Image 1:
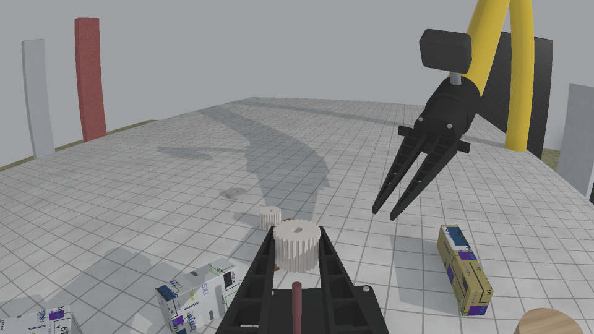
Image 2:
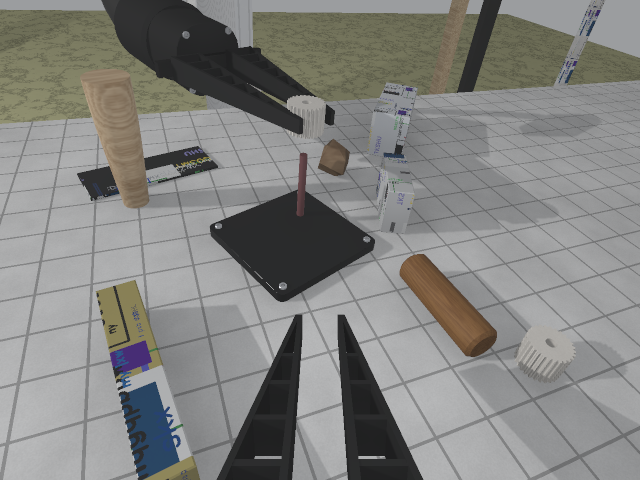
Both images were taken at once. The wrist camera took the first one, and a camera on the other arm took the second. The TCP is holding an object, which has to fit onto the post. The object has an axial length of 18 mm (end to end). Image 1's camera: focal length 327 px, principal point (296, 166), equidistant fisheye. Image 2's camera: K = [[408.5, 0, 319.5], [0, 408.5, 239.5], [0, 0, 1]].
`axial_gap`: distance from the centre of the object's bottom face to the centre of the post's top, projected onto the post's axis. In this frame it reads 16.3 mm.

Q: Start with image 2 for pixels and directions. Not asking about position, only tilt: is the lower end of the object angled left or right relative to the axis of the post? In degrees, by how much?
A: 0 degrees
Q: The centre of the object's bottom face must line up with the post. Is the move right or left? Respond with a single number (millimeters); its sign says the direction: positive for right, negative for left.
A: 0.1
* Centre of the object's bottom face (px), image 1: (296, 259)
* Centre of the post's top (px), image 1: (296, 284)
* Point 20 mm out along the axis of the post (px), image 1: (296, 253)
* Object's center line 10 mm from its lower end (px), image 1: (296, 243)
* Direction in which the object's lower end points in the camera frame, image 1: [0.00, 0.95, 0.31]
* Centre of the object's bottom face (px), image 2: (305, 130)
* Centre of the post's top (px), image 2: (303, 154)
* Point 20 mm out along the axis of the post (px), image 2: (305, 125)
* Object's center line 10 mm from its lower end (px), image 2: (305, 115)
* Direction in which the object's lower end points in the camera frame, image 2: [-0.08, 0.77, 0.63]
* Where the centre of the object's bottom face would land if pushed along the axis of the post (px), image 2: (303, 154)
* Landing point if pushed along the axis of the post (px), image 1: (296, 284)
